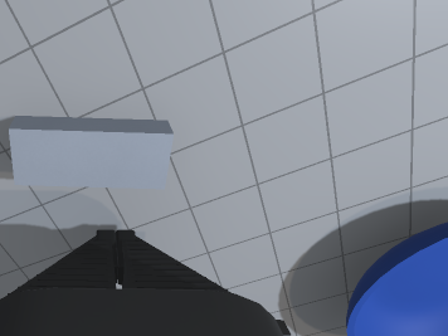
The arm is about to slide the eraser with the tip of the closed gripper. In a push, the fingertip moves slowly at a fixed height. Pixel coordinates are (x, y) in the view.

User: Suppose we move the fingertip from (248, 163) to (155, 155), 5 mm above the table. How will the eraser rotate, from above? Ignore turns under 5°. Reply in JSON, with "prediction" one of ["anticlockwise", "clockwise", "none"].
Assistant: {"prediction": "none"}
